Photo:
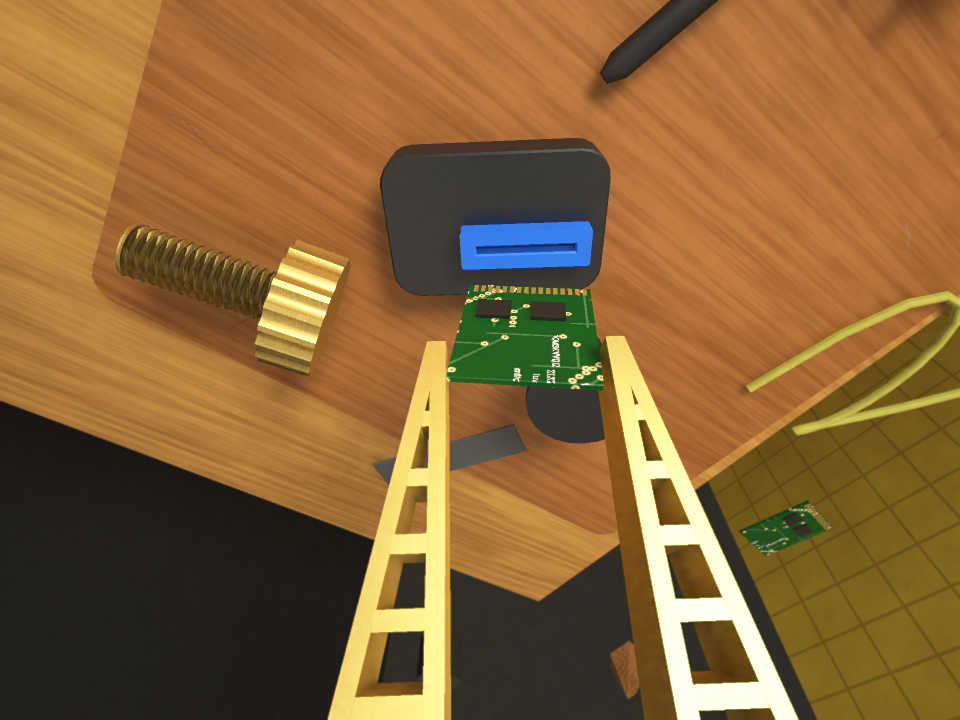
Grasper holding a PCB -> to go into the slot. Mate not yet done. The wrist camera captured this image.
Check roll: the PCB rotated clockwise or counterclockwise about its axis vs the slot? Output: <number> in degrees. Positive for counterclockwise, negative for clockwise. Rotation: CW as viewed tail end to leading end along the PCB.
-1
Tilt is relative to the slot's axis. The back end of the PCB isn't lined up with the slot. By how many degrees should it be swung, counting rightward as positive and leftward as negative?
+6°
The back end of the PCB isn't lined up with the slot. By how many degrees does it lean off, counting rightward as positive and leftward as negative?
-6°
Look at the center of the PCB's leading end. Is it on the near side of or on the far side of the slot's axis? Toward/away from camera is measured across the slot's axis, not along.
Near side
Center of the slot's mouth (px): (525, 249)
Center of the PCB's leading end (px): (529, 289)
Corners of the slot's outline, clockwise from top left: (476, 247), (575, 244), (575, 251), (476, 255)
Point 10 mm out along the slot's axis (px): (527, 261)
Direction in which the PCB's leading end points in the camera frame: [0.11, -0.59, 0.80]
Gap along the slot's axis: 38.3 mm
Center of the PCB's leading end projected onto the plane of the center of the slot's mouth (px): (521, 236)
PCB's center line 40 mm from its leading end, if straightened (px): (541, 375)
